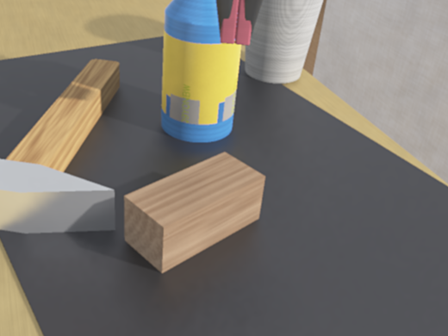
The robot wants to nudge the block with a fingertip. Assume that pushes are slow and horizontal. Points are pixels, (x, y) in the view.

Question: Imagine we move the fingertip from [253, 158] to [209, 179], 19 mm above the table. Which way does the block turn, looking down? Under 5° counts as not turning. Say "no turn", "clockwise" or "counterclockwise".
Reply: counterclockwise
